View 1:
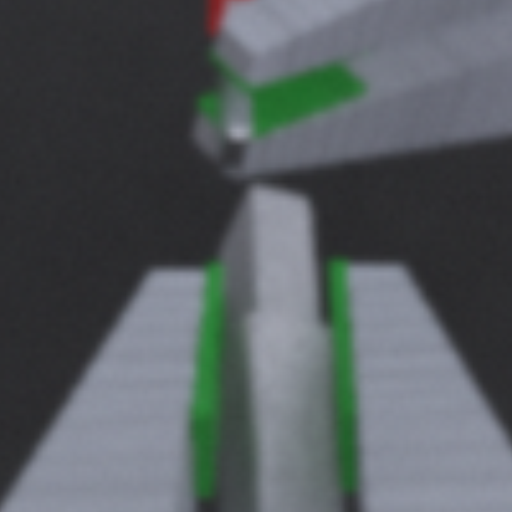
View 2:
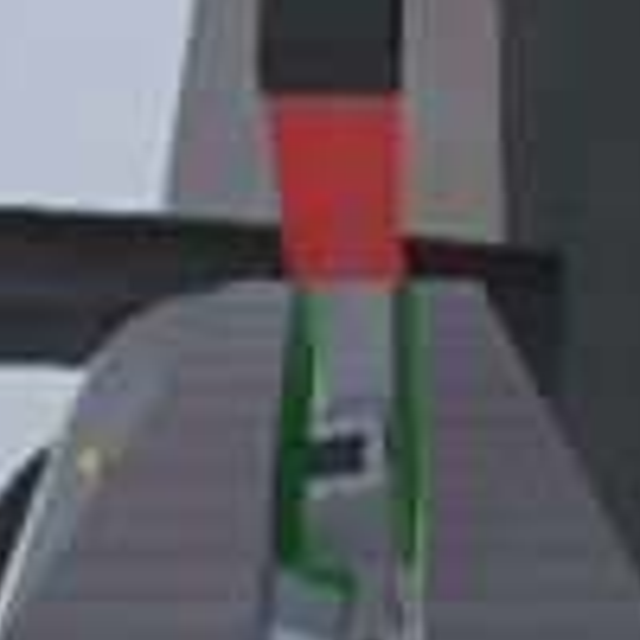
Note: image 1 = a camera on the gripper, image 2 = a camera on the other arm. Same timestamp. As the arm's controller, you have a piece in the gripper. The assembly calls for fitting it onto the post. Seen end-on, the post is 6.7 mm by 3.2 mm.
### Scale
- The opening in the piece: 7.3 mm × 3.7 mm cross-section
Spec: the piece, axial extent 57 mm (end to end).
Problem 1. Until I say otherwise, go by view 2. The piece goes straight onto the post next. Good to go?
Not yet. Turn the piece 9 deg counterclockwise, as seen from its tail end. Shift the piece 3 mm right and 3 mm away from the camera. Then slide it straight on.

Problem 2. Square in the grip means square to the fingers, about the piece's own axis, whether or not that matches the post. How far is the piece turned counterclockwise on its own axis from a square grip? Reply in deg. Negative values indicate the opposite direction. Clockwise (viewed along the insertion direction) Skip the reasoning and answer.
-23
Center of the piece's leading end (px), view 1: [264, 224]
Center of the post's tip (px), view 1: [234, 153]
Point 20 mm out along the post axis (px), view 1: [236, 271]
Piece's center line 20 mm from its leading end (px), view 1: [272, 360]
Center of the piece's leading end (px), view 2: [333, 456]
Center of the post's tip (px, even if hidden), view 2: [355, 377]
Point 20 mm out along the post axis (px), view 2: [360, 442]
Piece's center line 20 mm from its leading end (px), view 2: [338, 513]
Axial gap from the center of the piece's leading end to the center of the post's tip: 14 mm
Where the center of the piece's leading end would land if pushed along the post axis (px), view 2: [328, 410]
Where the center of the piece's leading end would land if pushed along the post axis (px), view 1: [261, 142]

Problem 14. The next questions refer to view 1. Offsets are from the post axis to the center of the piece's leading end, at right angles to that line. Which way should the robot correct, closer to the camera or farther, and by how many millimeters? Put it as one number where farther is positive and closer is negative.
+2 mm

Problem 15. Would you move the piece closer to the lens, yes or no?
No
